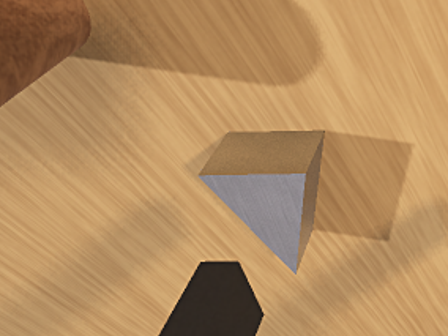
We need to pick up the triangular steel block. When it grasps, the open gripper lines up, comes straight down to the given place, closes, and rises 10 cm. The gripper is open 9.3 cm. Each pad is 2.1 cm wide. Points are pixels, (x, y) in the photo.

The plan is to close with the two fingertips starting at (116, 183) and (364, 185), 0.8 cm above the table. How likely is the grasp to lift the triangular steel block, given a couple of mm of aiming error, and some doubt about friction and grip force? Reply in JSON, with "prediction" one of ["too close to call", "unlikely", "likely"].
{"prediction": "likely"}
